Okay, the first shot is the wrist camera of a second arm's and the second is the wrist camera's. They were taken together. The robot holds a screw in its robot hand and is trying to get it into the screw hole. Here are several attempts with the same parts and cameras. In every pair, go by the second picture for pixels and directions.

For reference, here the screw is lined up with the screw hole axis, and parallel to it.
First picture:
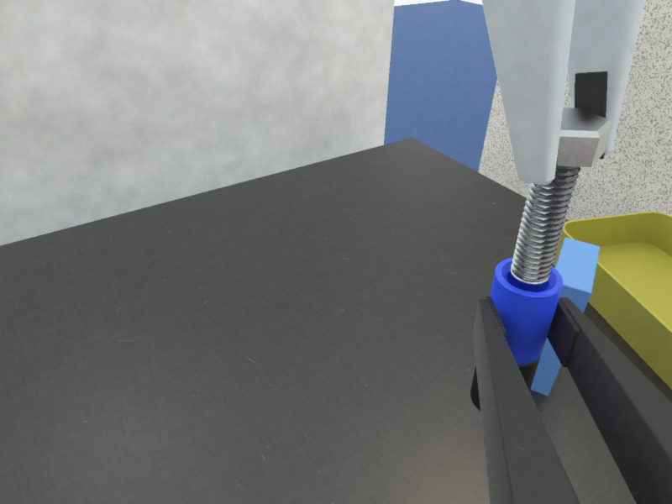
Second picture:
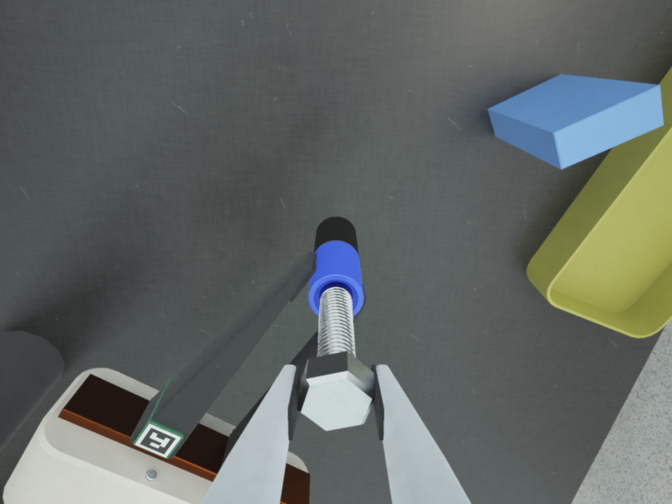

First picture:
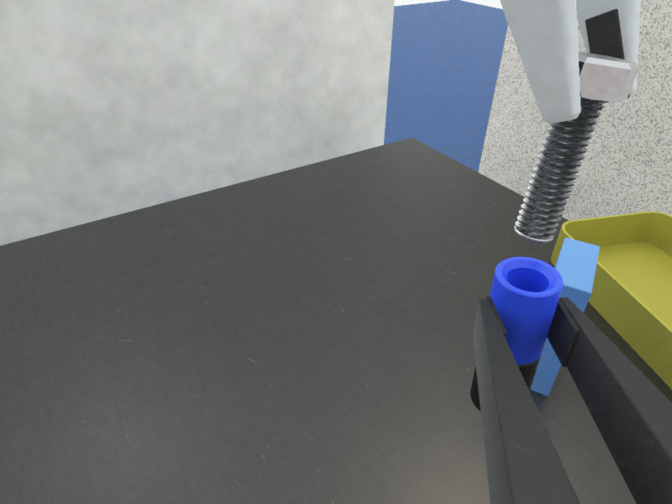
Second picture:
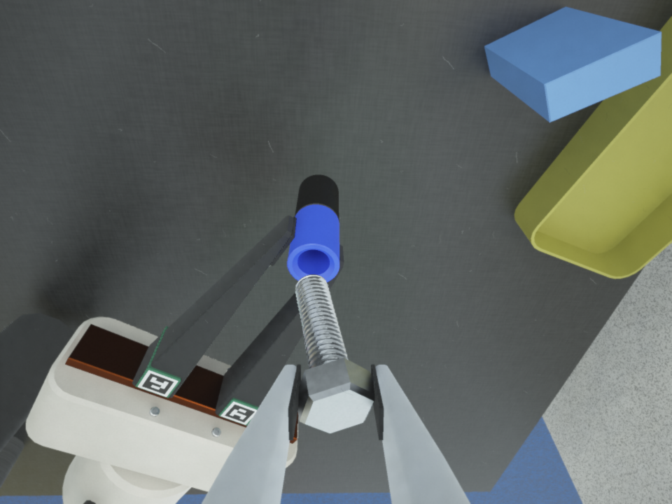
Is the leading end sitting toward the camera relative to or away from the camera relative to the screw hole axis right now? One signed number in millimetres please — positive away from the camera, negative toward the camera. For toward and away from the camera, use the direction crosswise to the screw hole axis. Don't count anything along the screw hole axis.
-2

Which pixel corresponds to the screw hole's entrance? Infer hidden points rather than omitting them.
(313, 265)

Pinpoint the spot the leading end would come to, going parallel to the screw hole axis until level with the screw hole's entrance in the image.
(313, 261)
